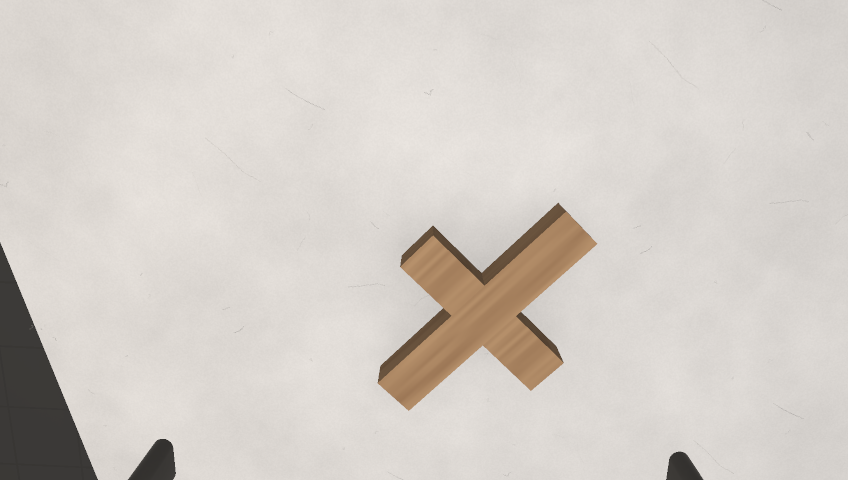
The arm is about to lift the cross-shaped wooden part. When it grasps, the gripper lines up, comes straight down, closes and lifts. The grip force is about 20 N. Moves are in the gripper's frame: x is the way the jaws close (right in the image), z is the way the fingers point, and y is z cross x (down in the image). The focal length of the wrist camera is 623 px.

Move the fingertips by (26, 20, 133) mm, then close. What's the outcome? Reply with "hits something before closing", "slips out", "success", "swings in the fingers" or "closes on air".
success

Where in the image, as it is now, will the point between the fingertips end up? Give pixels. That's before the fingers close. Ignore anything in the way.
(487, 308)

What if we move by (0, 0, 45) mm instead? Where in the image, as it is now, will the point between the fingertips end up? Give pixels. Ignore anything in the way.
(421, 360)
